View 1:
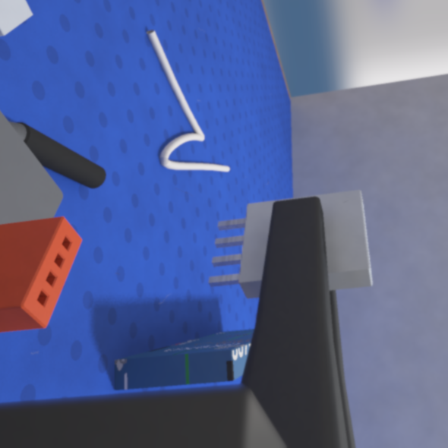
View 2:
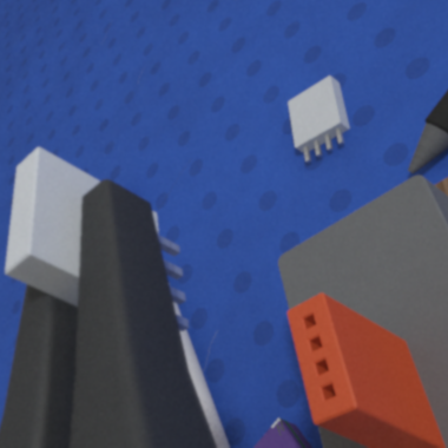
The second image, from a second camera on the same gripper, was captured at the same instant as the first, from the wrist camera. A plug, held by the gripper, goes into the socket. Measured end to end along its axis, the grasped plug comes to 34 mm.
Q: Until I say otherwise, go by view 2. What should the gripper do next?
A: It's lined up and straight, so guide it straight in.
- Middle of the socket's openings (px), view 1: (55,269)
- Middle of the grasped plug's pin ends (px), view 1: (214,252)
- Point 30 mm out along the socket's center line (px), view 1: (178,255)
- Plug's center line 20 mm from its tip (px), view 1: (303,242)
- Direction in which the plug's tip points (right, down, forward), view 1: [-0.98, 0.13, 0.13]
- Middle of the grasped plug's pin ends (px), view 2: (180,286)
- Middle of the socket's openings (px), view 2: (317,354)
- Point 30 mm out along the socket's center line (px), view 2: (213,301)
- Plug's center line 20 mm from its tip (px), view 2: (91,241)
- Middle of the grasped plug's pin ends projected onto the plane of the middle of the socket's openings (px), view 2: (318,356)
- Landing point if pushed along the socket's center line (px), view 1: (55,270)
